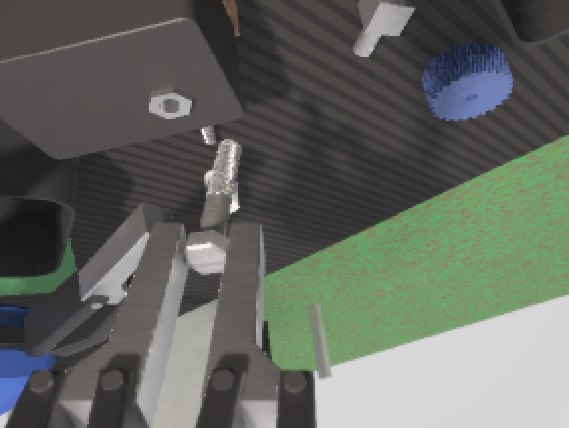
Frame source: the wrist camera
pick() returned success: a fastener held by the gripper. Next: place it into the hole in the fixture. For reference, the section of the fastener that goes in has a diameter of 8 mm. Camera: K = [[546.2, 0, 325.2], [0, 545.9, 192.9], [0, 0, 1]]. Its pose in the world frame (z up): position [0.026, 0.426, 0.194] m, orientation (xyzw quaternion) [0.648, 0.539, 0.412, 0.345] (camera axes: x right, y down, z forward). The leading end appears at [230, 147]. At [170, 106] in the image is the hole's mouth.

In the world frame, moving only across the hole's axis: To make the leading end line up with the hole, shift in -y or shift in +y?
-y
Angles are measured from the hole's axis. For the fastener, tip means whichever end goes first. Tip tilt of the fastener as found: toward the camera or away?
As found, the tip is tilted 20° away from the camera.
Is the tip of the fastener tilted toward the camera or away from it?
away
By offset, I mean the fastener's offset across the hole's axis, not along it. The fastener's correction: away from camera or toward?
Away from the camera.
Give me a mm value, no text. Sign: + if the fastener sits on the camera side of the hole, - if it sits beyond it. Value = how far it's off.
14
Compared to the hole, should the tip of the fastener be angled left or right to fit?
Left.
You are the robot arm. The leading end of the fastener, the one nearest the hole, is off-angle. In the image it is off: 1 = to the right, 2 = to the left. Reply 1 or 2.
1
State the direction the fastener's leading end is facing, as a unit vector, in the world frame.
[0.38, 0.12, -0.92]
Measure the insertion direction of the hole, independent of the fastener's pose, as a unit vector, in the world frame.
[0.00, 0.00, -1.00]
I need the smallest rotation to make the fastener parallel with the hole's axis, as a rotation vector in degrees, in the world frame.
[-7, 22, 0]
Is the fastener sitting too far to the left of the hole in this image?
No
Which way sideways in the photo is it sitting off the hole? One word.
right
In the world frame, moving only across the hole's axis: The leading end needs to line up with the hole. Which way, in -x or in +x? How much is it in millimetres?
+x, 8 mm
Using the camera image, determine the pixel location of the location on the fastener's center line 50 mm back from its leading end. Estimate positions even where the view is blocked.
[207, 259]
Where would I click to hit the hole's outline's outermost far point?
[171, 113]
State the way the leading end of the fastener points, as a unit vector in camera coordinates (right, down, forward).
[0.00, -0.68, 0.73]
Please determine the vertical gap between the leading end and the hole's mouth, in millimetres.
28 mm
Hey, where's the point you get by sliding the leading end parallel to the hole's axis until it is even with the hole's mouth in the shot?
[223, 82]
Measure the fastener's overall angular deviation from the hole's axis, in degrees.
24°
